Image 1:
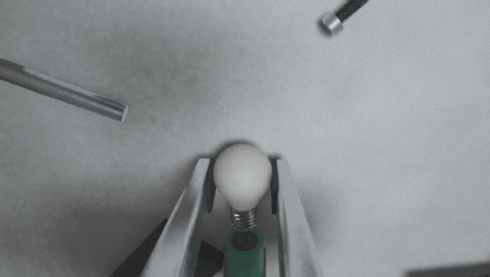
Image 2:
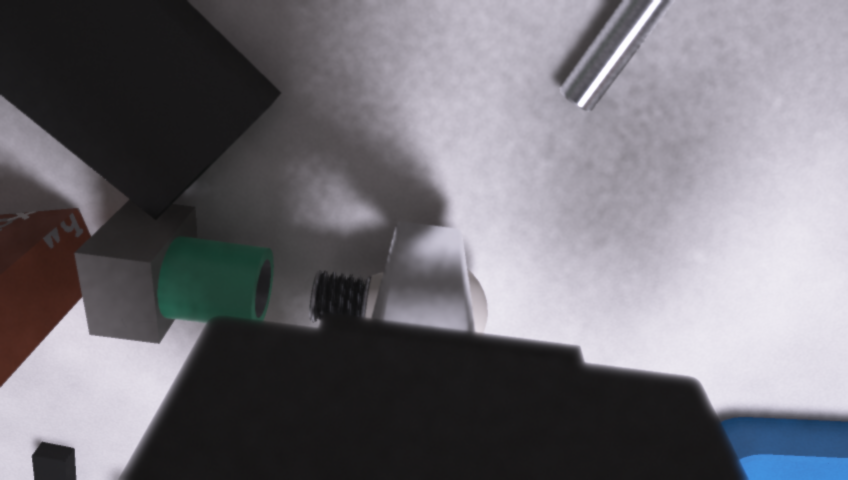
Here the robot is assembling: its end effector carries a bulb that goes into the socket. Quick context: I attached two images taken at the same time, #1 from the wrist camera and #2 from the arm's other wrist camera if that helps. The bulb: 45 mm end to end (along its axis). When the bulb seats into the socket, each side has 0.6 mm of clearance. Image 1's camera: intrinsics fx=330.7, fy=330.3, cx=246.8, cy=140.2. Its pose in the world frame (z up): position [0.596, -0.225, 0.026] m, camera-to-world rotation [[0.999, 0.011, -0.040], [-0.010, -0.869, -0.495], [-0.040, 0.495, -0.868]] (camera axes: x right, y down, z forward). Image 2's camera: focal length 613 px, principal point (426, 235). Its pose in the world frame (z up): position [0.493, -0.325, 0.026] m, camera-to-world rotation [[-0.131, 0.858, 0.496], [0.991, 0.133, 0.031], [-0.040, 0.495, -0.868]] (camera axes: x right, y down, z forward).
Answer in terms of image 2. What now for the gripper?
It's lined up and straight, so push it straight in.
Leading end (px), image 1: (244, 222)
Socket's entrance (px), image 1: (244, 240)
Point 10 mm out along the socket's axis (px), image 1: (244, 226)
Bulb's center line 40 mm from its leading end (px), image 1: (242, 157)
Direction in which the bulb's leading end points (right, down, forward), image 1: [0.01, 0.87, 0.50]
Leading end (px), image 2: (314, 295)
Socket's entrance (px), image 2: (263, 288)
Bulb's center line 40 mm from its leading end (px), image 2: (468, 315)
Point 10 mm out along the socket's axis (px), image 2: (302, 293)
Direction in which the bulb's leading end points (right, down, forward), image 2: [-0.99, -0.13, -0.03]
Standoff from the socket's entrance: 13.2 mm
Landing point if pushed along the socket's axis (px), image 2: (263, 288)
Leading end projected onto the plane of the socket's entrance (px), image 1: (244, 240)

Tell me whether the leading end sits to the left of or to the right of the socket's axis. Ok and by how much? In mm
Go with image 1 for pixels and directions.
0.0 mm

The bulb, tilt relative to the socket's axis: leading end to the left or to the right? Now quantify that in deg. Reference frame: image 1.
Right, 0.2°
